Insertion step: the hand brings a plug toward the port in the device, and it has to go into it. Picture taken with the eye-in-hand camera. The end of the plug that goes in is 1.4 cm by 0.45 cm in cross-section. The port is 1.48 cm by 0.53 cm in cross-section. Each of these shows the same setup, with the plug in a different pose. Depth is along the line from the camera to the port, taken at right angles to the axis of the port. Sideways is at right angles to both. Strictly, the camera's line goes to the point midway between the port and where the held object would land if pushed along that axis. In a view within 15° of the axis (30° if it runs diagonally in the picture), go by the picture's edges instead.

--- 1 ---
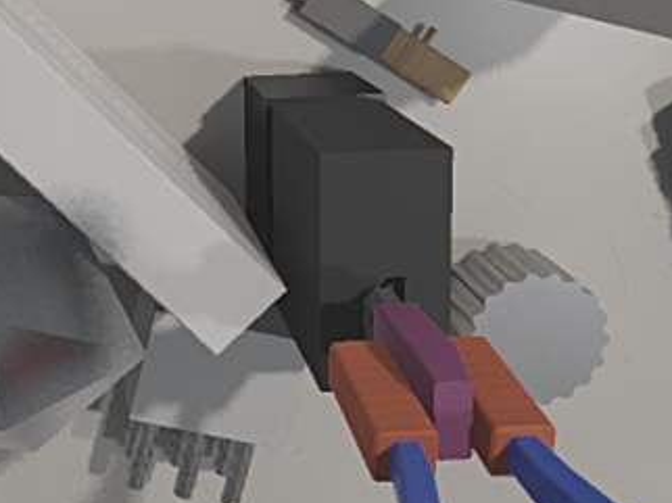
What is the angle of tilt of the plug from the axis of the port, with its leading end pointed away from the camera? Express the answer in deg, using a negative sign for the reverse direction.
2

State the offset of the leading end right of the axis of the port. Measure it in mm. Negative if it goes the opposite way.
-3

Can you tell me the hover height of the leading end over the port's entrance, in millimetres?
3

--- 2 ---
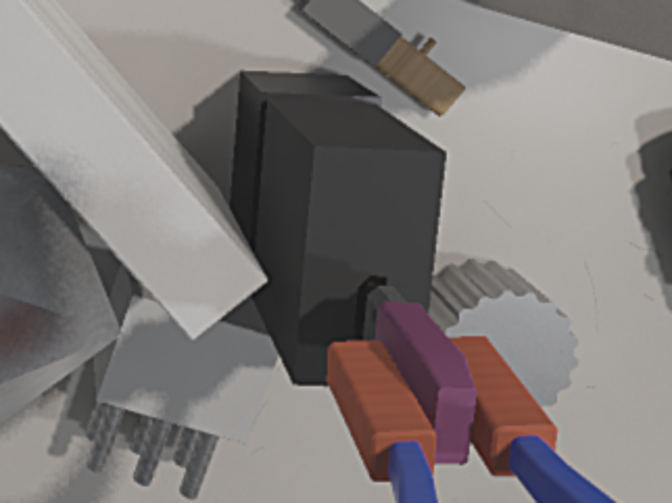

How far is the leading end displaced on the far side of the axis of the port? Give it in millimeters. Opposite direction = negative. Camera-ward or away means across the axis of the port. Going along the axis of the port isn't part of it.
0

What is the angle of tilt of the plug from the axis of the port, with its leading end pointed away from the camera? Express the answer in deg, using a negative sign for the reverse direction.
0

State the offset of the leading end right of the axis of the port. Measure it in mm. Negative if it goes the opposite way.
0

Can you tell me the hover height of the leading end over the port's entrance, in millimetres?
3

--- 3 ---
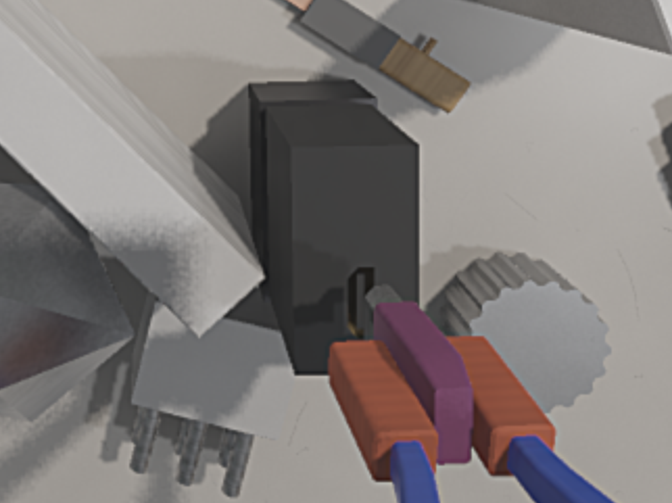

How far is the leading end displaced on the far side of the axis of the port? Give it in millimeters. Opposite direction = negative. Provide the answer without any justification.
-2

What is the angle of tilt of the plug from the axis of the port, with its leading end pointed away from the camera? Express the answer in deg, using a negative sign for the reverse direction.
-4

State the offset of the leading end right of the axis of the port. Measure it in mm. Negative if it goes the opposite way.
1

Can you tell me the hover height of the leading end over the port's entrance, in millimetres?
12

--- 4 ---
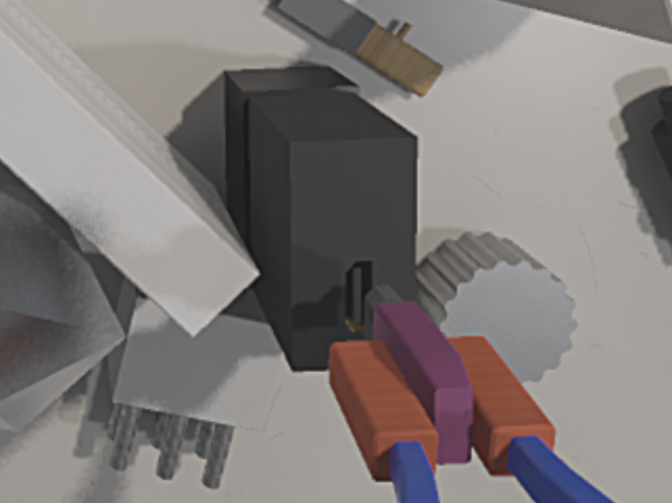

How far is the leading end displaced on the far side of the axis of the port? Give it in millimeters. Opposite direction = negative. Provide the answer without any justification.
0

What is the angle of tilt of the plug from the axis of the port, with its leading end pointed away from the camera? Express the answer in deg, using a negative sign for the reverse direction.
0

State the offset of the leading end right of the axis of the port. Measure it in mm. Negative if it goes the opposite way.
0

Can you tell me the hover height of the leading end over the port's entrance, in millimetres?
10
